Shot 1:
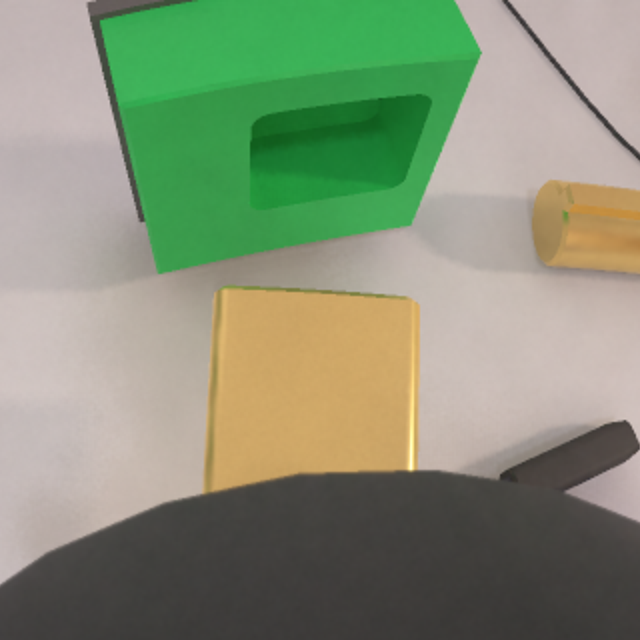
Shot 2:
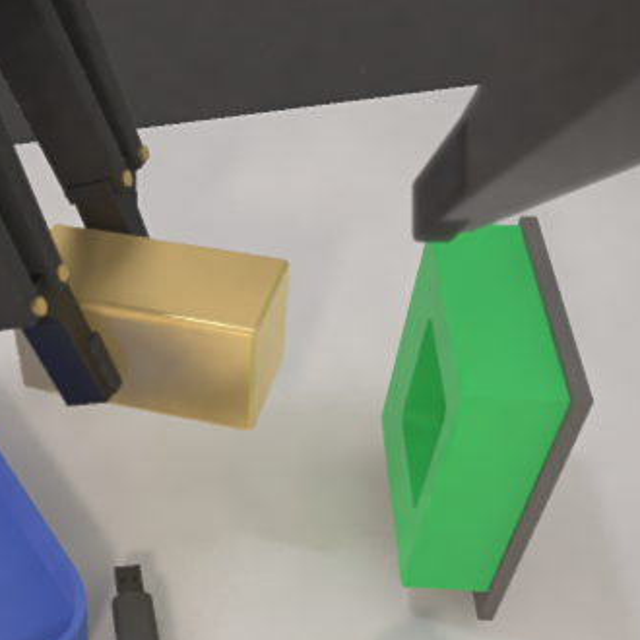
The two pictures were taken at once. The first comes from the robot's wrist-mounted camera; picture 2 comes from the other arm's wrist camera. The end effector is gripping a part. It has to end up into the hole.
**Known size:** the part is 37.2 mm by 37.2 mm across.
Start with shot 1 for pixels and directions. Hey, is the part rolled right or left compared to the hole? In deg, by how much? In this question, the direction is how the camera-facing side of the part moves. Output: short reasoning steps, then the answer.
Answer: Across its tip, its midline runs from (223,317) to (397,327)
Matched to the hole, that would run from (223,316) to (397,327)
So it's rolled about 1° left
Answer: 1° left
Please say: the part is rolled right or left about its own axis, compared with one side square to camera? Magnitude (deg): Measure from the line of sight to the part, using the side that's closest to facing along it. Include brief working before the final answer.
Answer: Across its tip, its midline runs from (223,317) to (397,327)
Square to the camera, that would run from (224,318) to (398,325)
So it's rolled about 4° right
Answer: 4° right
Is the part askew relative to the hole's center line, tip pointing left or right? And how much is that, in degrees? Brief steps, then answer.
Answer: Tip at (311,321)
30 mm back along its center line: (306,468)
If it were straight, that would be at (350,463)
The difference has a component of 44.6 px left
At about 5.2 px/mm, that's 44.6 / 5.2 = 8.6 mm
Its back end leans asin(8.6 / 30) = 17° that way, so its tip points right
Answer: 17° right
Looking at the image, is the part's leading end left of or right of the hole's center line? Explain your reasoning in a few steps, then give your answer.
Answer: Tip at (311,321), hole at (335,154)
Gap along the axis ≈ 42.9 mm
Pushed straight in, it lands at (260,150)
Its miss has a component of 70.4 px left
Scale that way ≈ 4.48 px/mm
Offset = 70.4 / 4.48 = 15.7 mm
Answer: Left
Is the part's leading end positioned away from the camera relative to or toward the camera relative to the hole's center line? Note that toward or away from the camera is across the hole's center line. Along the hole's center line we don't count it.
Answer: Toward
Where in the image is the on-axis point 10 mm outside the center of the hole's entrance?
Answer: (348,189)
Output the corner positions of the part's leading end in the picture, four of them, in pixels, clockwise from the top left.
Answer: (220,284), (415,297), (383,352), (226,343)
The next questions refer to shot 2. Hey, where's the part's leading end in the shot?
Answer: (271,347)
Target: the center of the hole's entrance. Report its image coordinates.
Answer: (422,414)
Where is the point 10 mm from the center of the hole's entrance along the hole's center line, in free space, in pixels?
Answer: (386,412)
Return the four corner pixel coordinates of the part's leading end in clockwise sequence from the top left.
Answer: (289,261), (283,358), (252,431), (256,334)
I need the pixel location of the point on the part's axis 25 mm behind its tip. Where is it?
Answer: (189,332)
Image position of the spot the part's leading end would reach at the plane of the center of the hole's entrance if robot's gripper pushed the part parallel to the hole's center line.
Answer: (420,353)
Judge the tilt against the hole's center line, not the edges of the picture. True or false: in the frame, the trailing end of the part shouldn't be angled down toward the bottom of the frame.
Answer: False
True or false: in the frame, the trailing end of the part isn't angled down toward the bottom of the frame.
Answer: True
